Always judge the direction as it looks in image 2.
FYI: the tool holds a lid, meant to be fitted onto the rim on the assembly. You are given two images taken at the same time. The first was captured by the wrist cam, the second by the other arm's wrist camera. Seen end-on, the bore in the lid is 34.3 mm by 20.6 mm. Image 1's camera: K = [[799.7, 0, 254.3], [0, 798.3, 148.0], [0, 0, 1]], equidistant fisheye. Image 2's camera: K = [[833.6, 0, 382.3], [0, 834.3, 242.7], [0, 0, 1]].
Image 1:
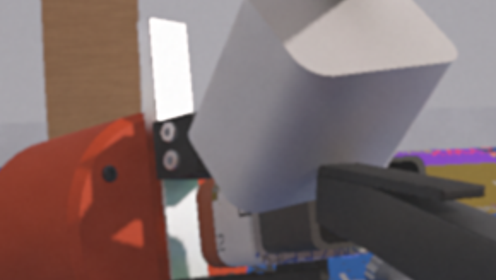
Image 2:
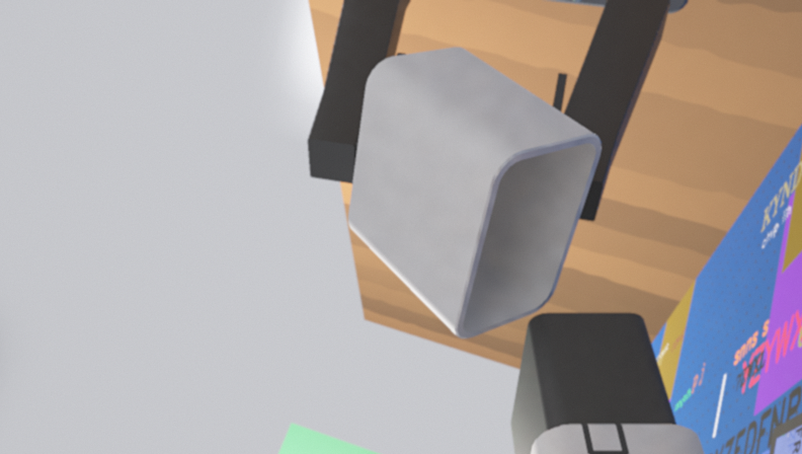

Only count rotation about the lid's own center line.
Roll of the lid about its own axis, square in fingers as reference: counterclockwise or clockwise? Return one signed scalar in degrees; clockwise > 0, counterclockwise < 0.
9
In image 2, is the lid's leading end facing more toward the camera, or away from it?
Toward
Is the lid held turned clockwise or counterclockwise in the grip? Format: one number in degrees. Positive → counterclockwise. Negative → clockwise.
-9
